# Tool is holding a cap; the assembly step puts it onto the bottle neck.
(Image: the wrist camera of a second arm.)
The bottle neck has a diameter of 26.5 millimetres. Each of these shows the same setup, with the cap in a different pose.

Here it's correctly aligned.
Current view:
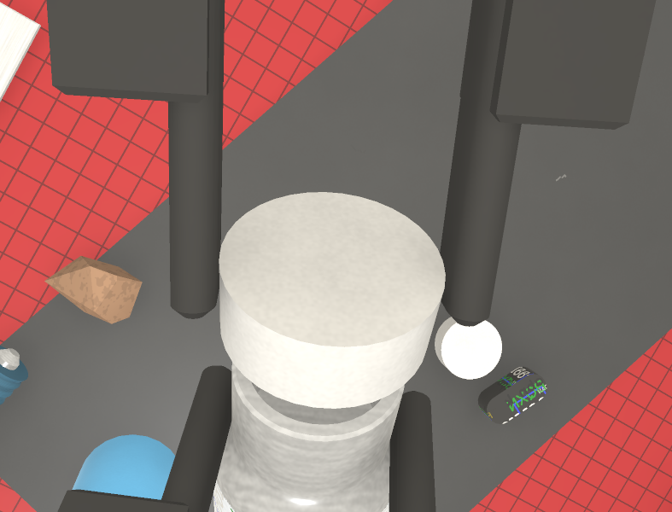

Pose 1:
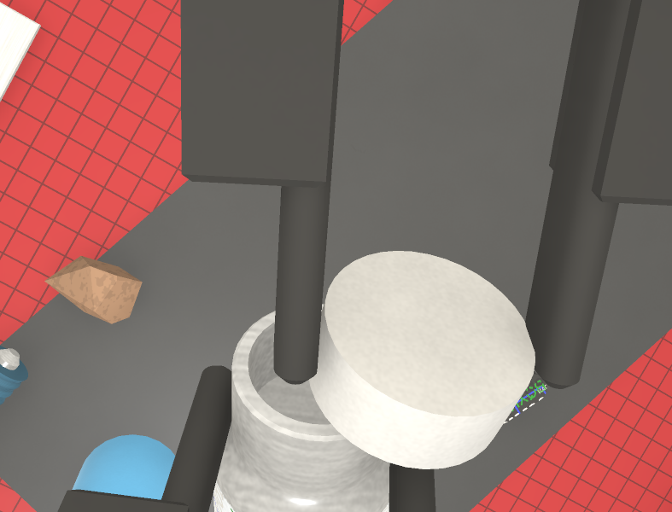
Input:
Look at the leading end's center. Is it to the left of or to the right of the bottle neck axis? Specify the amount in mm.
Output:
right, 13.1 mm
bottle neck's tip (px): (319, 363)
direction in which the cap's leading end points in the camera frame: [-0.22, 0.73, 0.64]
